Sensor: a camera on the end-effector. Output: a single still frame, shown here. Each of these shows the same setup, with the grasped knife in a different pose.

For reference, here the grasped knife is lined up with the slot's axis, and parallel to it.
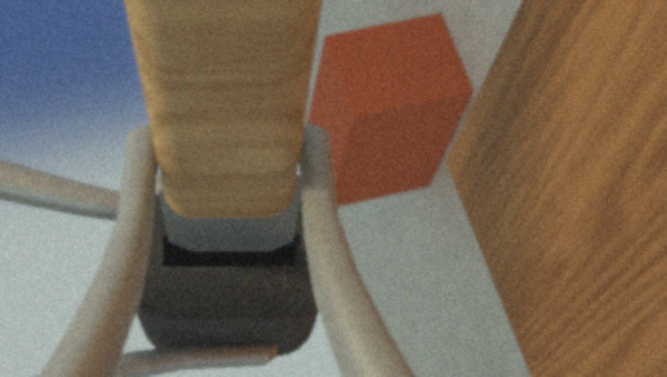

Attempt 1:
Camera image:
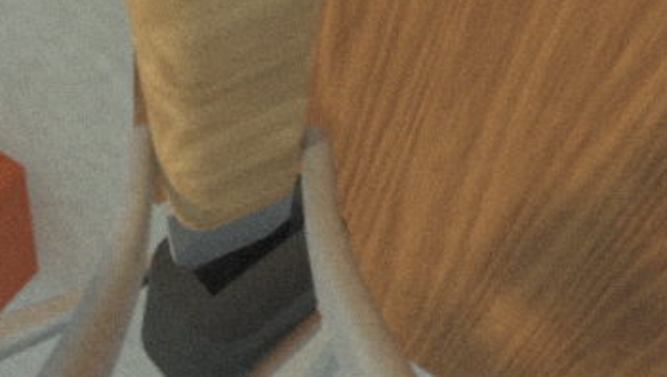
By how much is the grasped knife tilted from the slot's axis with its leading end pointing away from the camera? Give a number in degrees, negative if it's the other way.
9
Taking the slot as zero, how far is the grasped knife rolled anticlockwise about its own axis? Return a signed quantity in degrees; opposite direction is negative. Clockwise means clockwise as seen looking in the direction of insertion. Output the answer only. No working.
-16
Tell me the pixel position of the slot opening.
x=254, y=245

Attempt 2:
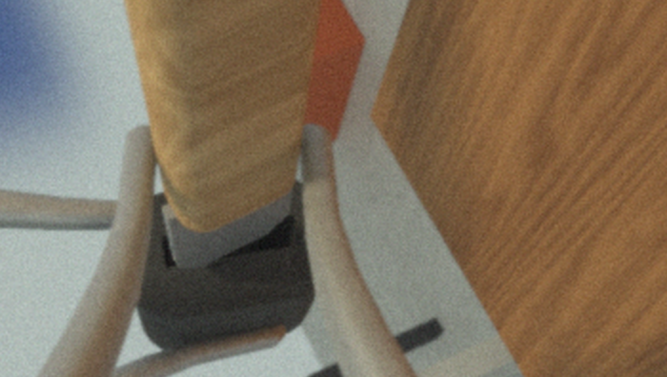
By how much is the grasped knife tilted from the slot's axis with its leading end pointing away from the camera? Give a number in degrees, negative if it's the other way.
-1
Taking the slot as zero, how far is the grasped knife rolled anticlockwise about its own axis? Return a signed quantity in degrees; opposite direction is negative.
17
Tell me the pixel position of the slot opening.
x=230, y=240

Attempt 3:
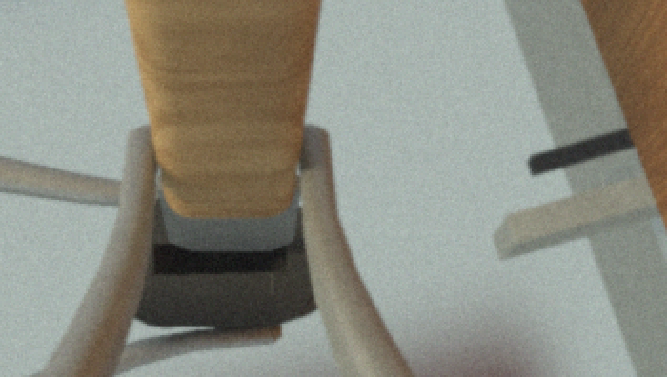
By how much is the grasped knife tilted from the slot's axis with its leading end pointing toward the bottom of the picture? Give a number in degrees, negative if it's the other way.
15
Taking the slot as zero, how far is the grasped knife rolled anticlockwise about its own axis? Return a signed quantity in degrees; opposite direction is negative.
0
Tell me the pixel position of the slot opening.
x=219, y=257

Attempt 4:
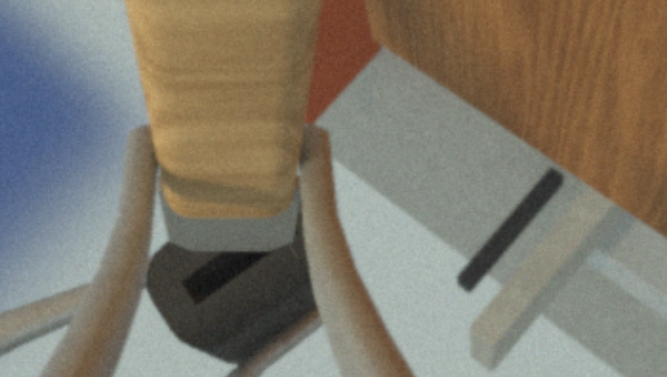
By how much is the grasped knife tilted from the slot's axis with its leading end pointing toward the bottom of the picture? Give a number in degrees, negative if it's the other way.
5
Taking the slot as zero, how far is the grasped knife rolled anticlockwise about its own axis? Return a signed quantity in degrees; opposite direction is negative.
-33
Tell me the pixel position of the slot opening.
x=239, y=257

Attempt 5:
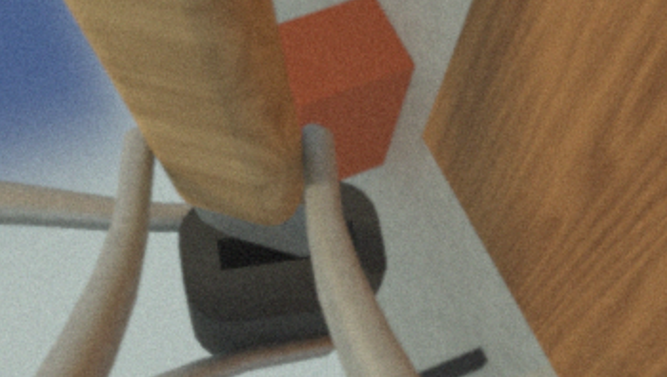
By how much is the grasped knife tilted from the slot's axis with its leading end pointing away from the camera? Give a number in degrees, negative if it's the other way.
2
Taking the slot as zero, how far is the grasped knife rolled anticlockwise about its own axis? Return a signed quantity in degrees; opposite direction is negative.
-27
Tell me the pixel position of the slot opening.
x=287, y=245

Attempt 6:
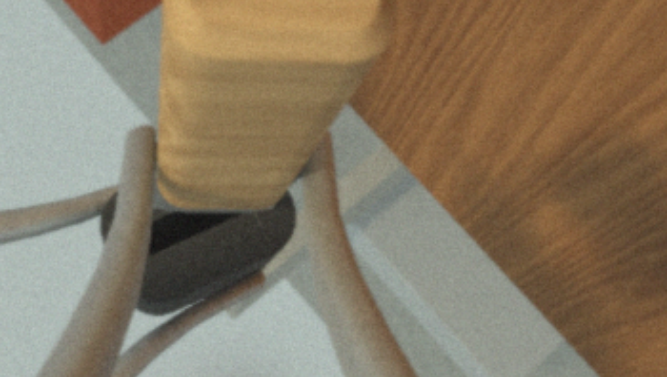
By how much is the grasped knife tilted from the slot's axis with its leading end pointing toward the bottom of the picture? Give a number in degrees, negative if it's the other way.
0
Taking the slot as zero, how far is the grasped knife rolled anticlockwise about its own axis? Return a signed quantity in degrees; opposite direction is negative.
-25
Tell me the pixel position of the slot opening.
x=202, y=215

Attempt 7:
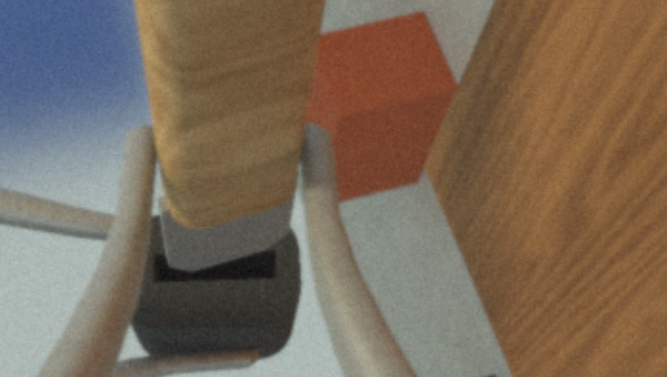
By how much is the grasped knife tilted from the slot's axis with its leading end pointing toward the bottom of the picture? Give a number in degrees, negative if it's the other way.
2
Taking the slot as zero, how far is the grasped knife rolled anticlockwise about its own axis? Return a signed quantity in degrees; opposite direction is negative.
15
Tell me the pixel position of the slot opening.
x=214, y=266
